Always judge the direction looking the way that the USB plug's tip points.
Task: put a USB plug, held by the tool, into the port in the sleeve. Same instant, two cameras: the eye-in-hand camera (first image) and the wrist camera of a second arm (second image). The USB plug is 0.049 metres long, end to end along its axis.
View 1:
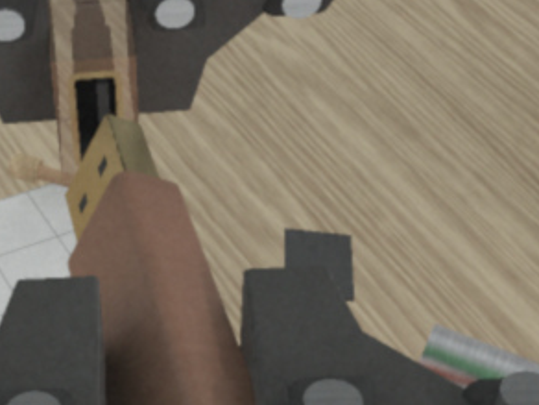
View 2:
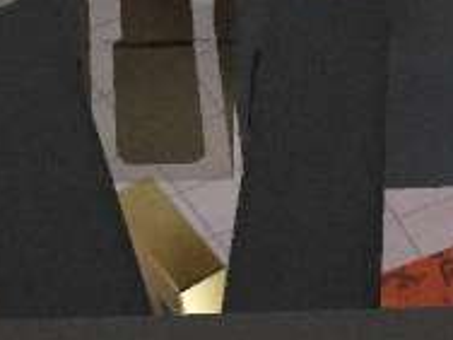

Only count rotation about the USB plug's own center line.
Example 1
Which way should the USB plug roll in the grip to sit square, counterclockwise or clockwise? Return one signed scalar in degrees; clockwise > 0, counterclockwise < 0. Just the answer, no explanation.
-28.0
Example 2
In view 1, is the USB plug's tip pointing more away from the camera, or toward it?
Away
